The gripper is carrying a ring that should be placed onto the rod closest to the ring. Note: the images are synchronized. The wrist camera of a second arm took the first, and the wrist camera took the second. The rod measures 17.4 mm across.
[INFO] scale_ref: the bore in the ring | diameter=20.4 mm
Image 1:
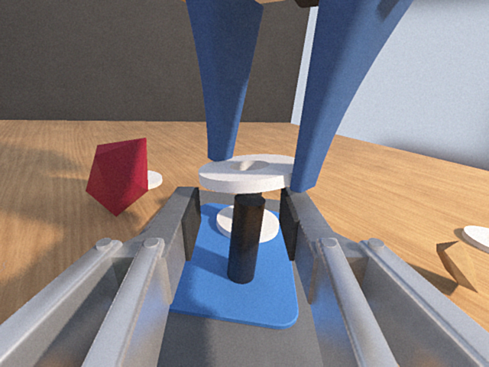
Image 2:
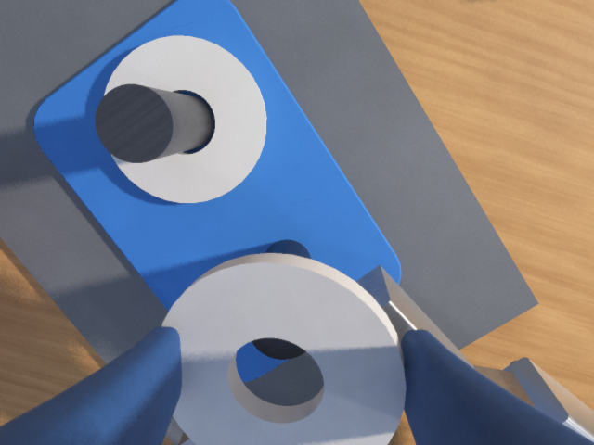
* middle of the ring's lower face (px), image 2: (280, 366)
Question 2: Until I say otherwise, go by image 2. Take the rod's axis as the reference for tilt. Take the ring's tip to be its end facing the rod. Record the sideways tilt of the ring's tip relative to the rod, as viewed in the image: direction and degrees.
Right, 10°
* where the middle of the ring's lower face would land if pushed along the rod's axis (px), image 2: (282, 336)
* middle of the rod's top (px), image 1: (249, 198)
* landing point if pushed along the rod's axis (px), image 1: (247, 200)
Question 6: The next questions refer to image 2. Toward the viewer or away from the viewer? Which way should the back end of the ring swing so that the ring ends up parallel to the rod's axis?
toward
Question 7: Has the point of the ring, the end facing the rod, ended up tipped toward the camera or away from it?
Toward the camera
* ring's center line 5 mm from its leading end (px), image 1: (249, 166)
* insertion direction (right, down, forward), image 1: [-0.10, 0.93, 0.37]
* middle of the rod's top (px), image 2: (282, 327)
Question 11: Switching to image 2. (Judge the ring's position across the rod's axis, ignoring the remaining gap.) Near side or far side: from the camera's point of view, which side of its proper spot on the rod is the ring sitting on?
Far side
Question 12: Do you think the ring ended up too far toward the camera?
No
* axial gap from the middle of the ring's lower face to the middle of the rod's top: 14.2 mm
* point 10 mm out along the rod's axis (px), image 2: (281, 347)
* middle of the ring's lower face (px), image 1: (250, 175)
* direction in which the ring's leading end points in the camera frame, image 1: [0.08, 0.95, 0.31]
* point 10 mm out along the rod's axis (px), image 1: (252, 182)
